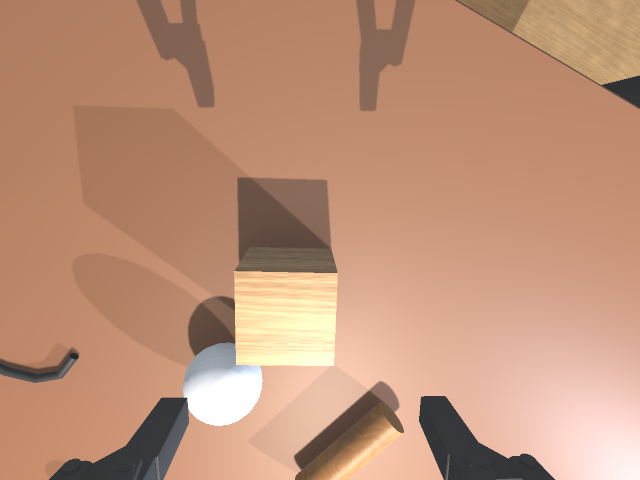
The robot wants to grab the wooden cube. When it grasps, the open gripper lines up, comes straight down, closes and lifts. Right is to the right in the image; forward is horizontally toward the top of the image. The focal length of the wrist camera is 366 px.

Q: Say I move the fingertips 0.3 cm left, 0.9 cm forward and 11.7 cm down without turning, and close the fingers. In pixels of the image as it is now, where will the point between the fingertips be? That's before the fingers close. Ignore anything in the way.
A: (302, 284)

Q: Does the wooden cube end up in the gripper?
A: Yes.
